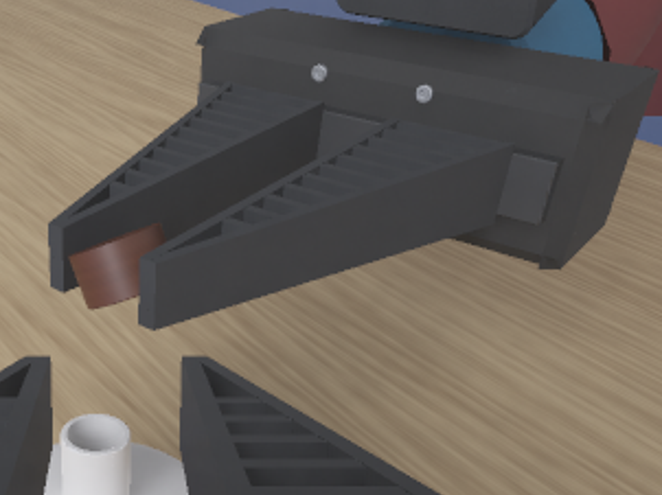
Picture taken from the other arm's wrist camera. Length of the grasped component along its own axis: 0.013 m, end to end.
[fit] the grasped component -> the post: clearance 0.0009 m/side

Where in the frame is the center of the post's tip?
(95, 433)
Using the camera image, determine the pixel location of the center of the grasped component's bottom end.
(133, 293)
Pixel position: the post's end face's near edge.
(94, 455)
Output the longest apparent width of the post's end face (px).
70 px
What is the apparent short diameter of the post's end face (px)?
42 px
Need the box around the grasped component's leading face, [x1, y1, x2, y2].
[87, 276, 178, 310]
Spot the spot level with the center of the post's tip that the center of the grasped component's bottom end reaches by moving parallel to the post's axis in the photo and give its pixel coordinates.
(131, 393)
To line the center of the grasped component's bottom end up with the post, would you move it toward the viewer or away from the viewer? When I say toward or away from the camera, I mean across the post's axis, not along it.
toward
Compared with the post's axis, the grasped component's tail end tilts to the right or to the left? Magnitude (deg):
left, 20 degrees
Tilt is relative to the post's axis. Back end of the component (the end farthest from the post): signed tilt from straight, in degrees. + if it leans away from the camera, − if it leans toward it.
22°
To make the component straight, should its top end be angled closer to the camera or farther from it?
It should be angled closer to the camera.
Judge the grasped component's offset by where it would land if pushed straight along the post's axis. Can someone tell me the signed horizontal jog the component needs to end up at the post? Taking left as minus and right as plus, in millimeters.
-8.4 mm
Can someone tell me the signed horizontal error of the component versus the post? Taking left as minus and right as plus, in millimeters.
+8.4 mm
